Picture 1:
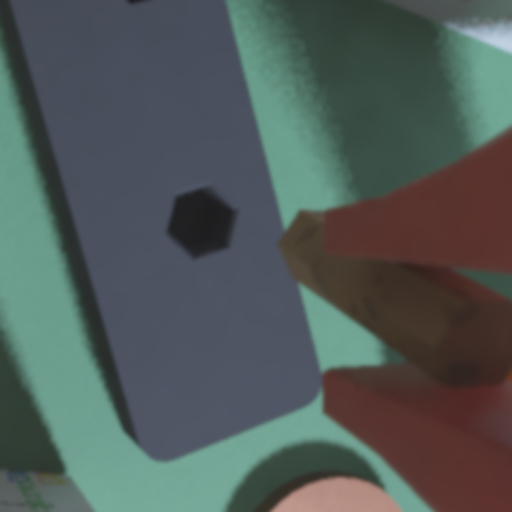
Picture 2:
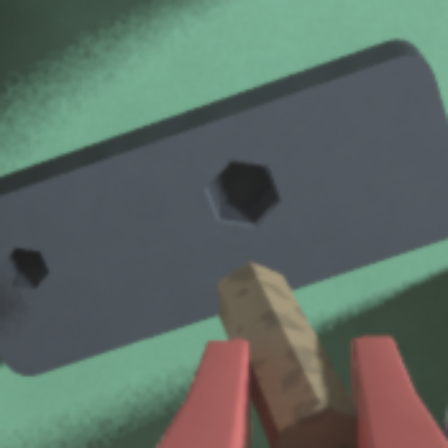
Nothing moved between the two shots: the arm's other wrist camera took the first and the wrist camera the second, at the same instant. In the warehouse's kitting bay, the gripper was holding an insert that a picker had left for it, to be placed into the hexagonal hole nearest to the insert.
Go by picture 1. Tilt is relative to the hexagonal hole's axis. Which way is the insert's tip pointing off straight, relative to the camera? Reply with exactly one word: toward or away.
toward
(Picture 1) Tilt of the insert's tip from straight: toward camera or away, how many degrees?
Toward, 2°
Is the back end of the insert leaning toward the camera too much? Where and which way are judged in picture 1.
No
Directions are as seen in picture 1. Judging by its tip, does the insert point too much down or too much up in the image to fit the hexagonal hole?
up
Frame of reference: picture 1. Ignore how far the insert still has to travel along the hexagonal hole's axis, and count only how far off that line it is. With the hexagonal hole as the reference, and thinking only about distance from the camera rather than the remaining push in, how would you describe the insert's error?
Further from the camera than the target
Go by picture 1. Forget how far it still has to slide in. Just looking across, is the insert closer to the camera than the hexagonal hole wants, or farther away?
farther away
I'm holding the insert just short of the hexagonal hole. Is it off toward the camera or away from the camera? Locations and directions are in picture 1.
It's off away from the camera.
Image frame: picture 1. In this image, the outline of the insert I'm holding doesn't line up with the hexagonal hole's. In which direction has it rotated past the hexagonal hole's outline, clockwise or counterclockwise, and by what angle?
Clockwise, 17°.
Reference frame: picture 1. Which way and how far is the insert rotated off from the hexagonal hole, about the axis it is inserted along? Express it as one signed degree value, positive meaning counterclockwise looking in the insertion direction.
-17°
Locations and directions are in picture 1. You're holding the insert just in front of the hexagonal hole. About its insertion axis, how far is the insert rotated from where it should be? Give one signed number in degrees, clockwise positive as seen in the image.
+17°
